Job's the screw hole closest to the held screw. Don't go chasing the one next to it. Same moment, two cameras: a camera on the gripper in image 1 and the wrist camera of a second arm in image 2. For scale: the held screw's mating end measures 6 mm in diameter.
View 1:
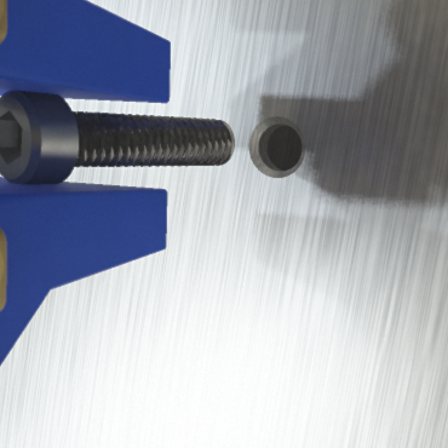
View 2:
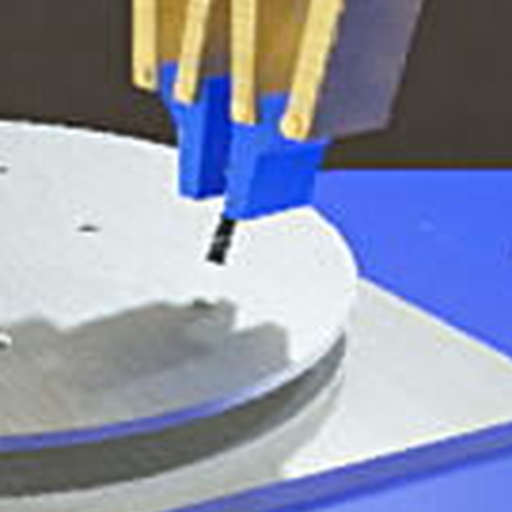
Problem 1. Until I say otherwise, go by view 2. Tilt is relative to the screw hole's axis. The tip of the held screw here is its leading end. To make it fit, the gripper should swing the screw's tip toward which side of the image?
Right
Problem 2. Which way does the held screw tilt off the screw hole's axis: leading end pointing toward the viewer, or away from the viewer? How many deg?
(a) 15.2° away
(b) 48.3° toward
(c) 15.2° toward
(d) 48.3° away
c
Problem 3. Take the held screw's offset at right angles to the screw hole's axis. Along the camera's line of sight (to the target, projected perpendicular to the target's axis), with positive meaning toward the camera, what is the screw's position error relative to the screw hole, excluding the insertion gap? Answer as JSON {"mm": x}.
{"mm": -2.0}
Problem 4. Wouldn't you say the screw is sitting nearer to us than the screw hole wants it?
No
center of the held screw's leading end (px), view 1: (220,142)
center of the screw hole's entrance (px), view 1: (277,147)
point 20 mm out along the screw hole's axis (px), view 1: (193,141)
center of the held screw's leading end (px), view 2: (214,263)
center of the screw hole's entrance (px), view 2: (201,302)
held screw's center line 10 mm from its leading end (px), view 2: (227,224)
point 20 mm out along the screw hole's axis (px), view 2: (209,226)
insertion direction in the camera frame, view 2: [-0.02, 0.91, 0.41]
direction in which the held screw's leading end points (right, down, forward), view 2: [-0.27, 0.94, 0.19]
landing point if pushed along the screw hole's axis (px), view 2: (210,300)
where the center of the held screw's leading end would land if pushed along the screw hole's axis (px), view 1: (257,145)
